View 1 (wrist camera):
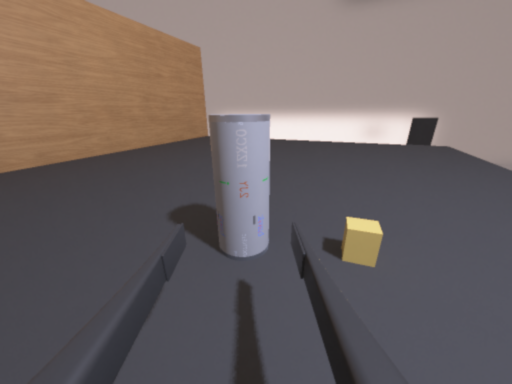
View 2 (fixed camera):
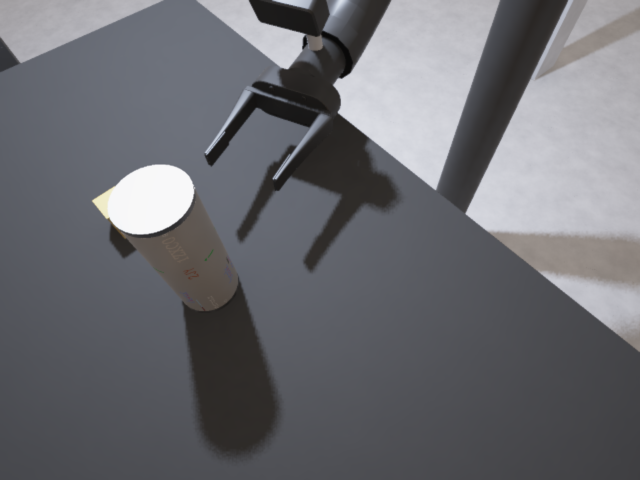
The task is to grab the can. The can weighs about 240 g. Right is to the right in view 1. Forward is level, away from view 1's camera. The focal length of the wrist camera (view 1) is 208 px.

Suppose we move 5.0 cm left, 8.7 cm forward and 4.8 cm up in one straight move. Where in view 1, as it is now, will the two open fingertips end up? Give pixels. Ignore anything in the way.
(154, 137) and (224, 136)

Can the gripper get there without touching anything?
No.

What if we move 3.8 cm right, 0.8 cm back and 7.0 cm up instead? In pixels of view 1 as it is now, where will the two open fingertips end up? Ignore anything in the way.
(241, 109) and (384, 108)

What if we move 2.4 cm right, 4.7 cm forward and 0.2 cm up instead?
(231, 199) and (310, 198)

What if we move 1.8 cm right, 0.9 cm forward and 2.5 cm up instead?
(214, 190) and (321, 188)

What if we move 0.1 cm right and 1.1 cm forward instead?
(192, 224) and (290, 223)

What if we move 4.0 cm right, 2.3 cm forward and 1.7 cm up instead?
(250, 193) and (345, 192)

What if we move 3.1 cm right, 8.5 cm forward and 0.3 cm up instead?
(243, 183) and (309, 182)

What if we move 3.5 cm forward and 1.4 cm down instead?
(201, 224) and (283, 223)

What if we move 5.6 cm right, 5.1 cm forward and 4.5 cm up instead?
(272, 146) and (357, 145)
